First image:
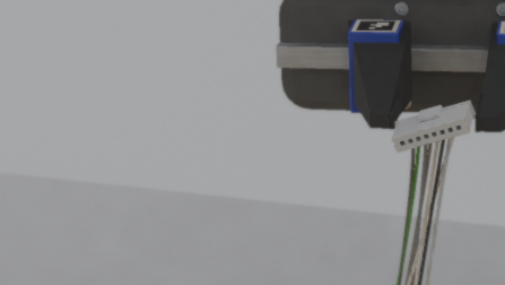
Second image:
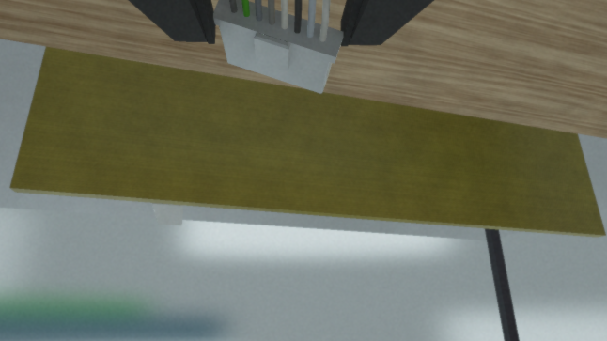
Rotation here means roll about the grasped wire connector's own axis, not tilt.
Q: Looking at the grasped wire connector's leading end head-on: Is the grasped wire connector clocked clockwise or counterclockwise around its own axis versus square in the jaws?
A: counterclockwise
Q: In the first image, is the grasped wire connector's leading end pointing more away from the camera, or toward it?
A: toward
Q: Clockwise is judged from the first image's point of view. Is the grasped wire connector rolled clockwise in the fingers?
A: no
